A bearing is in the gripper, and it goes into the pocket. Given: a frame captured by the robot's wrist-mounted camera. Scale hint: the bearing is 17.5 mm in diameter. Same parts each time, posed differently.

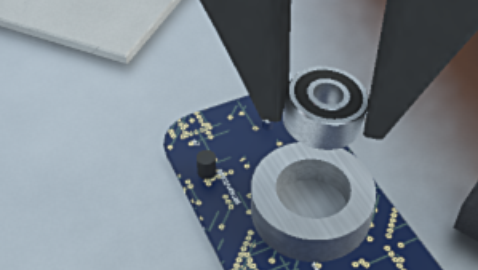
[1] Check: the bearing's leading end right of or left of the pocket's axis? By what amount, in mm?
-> right, 0.2 mm
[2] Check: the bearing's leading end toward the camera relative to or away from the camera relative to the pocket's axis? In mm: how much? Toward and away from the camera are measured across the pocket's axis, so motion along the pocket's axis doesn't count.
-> away, 1.8 mm
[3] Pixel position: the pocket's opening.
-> x=313, y=187
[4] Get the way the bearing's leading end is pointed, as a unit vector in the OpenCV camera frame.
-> [-0.10, 0.68, 0.72]
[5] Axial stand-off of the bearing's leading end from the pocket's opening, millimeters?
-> 21.9 mm

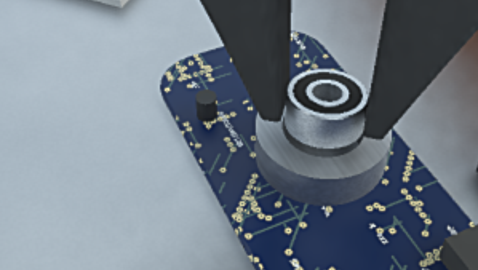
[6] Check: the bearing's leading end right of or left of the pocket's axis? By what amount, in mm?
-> 0.0 mm
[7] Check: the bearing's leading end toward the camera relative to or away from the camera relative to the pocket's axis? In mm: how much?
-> away, 0.2 mm
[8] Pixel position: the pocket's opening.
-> x=323, y=125
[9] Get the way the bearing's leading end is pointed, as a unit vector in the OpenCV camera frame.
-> [-0.02, 0.78, 0.63]
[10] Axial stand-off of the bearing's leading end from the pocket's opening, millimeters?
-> 1.2 mm

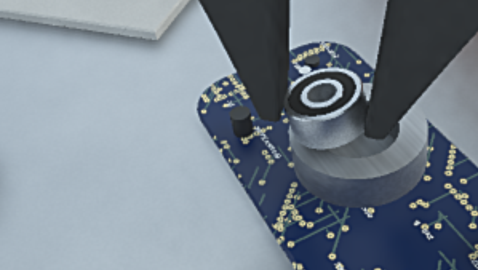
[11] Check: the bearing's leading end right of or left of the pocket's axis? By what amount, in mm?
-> left, 5.7 mm
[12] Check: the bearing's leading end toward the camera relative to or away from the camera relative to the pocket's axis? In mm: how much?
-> away, 1.0 mm
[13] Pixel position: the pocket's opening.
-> x=357, y=127
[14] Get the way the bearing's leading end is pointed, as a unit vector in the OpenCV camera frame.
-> [0.31, 0.74, 0.60]
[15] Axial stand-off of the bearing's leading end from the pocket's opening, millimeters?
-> 1.6 mm

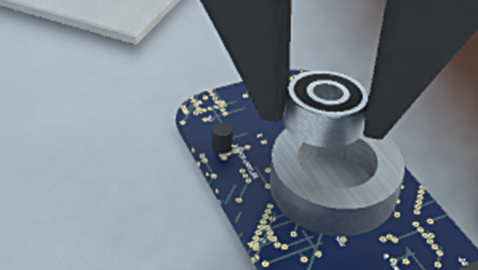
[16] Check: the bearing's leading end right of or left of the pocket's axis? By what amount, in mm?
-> left, 4.5 mm
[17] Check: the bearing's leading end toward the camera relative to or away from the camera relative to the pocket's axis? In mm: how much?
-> away, 0.4 mm
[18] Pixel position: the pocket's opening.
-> x=337, y=158
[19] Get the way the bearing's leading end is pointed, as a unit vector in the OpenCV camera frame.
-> [-0.07, 0.81, 0.58]
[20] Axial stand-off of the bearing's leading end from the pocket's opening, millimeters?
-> 9.7 mm

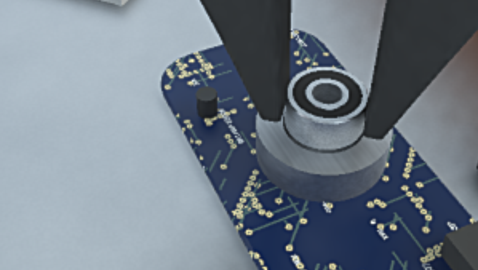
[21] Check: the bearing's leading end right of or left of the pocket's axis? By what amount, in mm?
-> 0.0 mm
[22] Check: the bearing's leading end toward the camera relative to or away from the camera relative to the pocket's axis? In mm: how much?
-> 0.0 mm
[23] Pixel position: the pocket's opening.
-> x=324, y=122
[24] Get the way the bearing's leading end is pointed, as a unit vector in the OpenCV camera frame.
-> [0.00, 0.70, 0.71]
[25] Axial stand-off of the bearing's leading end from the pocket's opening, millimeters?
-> 0.7 mm
